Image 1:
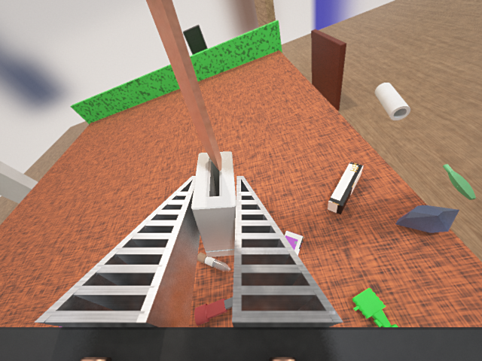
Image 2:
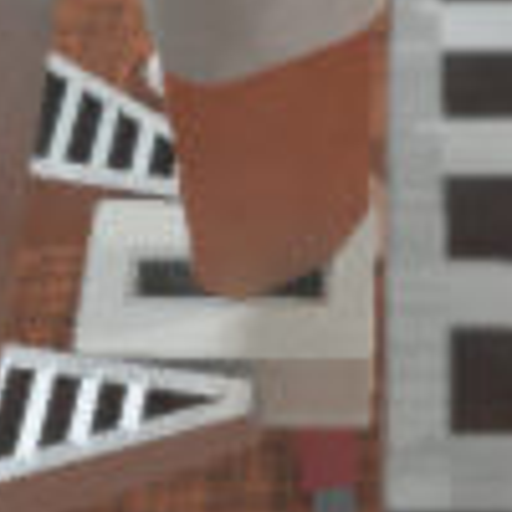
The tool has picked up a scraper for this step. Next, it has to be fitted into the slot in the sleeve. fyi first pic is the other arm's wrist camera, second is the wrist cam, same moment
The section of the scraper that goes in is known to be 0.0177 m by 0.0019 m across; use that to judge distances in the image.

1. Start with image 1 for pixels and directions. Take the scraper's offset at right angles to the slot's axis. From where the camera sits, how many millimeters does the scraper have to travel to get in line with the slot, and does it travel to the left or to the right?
1 mm, to the left

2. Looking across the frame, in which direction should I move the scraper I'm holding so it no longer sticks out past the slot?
To the left.

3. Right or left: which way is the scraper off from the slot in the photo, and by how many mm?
Right, 1 mm

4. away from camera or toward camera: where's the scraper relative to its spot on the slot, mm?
away from camera, 6 mm

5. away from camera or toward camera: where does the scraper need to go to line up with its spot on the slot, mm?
toward camera, 6 mm

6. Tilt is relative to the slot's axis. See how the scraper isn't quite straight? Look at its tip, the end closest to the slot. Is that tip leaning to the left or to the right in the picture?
Right

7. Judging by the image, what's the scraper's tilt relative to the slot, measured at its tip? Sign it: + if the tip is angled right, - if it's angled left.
10°

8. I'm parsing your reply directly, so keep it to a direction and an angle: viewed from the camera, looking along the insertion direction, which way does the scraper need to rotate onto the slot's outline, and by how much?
clockwise 24°

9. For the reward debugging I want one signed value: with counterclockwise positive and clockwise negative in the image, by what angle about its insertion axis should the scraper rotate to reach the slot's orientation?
-24°

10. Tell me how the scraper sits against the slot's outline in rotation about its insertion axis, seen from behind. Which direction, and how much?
Counterclockwise, 24 degrees
